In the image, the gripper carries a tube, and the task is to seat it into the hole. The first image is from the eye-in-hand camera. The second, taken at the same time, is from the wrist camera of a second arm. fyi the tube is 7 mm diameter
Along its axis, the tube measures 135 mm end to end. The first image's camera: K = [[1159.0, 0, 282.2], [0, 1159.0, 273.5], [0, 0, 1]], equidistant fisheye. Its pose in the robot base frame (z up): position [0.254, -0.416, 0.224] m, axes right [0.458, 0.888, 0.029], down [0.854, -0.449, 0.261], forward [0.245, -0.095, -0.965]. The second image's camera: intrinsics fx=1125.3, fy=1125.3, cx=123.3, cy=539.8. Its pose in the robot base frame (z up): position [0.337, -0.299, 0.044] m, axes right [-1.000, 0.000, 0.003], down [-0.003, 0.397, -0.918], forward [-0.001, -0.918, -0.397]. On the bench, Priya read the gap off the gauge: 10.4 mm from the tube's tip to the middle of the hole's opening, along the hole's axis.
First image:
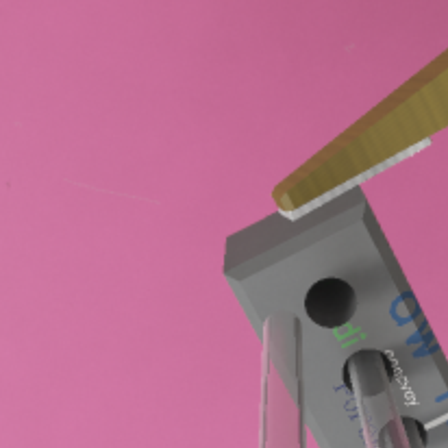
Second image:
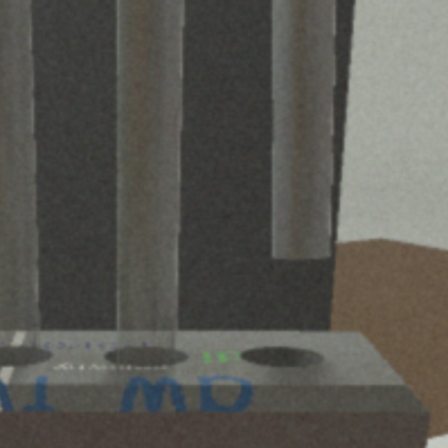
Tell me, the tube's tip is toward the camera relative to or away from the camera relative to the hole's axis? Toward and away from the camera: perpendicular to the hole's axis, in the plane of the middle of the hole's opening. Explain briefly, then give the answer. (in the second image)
The second image: tip at (300, 256), hole at (281, 356)
The first image: tip at (282, 327), hole at (330, 302)
Let g be the gap along the axis, d the offset away from the second image's camera, and s the offset to the right in the second image
s ≈ 1.5 mm
In the second image it looks 12.3 mm out along the axis: 0.97 g + 0.24 d = 12.3
In the first image it looks -9.7 mm across the axis (right is positive): -0.99 d - 0.1 s = -9.7
Solving: g = 10.3 mm, d = 9.6 mm
=> away
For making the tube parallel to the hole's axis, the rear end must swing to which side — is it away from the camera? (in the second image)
no
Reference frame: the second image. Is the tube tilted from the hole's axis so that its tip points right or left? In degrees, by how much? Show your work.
Tip at (300, 256)
20 mm back along its center line: (303, 81)
If it were straight, that would be at (312, 81)
The difference has a component of 8.7 px left
At about 8.64 px/mm, that's 8.7 / 8.64 = 1.0 mm
Its rear end leans asin(1.0 / 20) = 3° that way, so its tip points right
=> right, 3 deg
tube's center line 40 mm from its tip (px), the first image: (282, 424)
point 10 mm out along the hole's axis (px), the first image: (334, 318)
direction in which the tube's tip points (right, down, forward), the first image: [0.00, -0.32, 0.95]
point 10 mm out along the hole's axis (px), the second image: (287, 272)
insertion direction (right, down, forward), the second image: [0.00, 0.92, 0.39]
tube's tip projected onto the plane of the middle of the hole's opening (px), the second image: (295, 339)
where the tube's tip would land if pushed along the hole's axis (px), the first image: (281, 311)
